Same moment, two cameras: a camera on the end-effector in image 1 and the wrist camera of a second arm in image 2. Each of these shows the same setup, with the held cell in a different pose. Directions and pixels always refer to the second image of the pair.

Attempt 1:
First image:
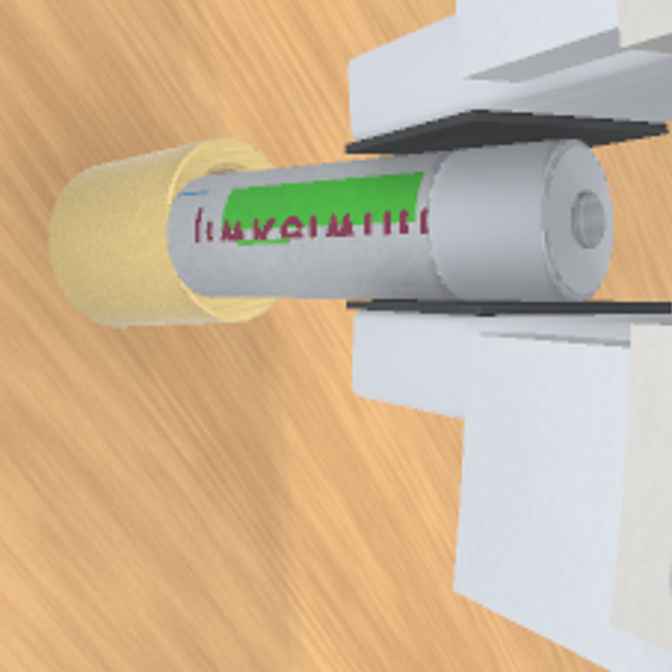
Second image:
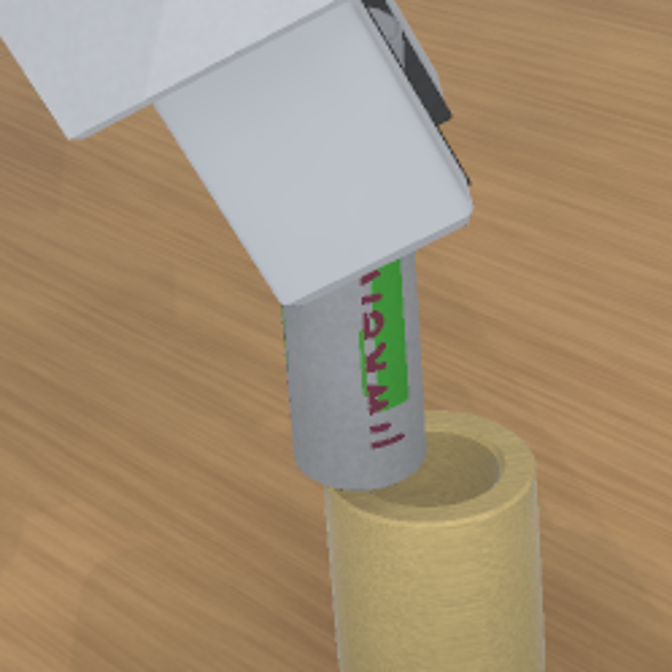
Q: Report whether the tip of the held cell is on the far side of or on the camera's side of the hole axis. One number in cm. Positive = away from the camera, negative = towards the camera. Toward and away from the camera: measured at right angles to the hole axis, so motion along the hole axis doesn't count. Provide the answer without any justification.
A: -0.17

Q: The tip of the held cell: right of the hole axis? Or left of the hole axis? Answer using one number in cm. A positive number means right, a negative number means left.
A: -0.72
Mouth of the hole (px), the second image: [428, 463]

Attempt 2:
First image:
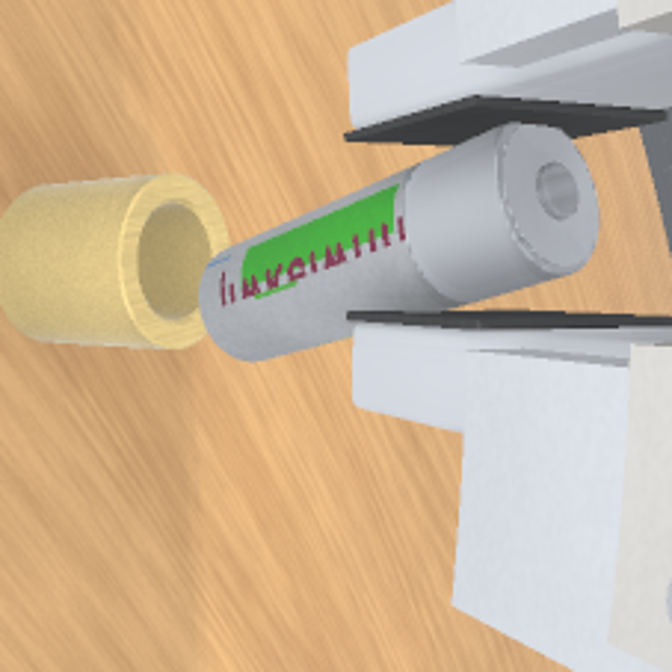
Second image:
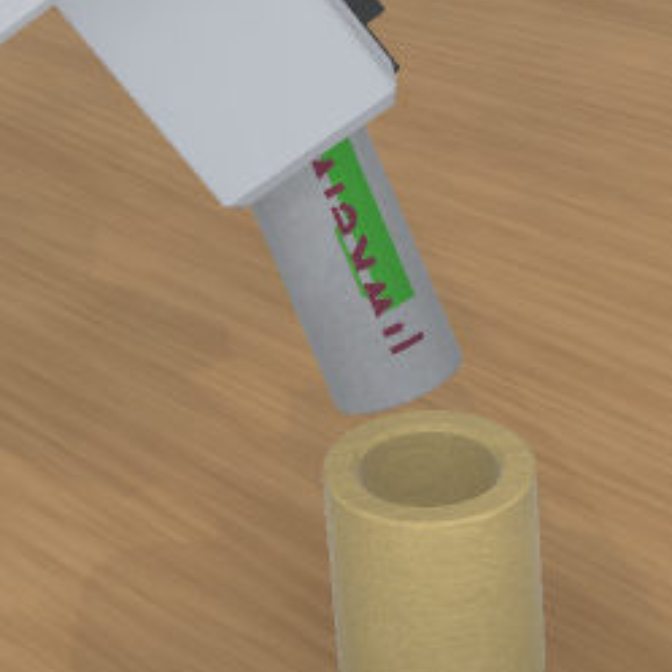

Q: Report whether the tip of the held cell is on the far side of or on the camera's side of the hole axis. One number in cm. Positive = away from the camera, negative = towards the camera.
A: -0.55

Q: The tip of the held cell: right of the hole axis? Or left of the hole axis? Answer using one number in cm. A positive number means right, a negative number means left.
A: -0.23
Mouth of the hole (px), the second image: [428, 463]
